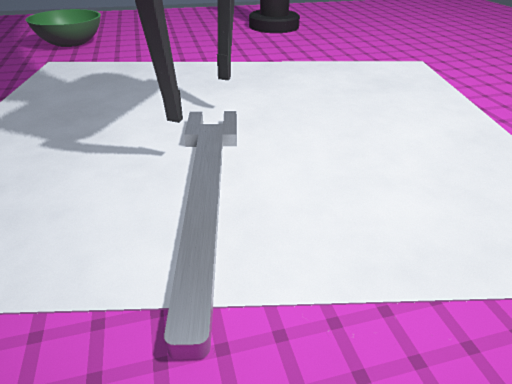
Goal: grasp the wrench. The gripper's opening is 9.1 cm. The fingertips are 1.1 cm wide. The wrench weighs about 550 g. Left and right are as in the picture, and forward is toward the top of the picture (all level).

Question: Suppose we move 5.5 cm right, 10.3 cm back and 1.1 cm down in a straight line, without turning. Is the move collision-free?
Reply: Yes
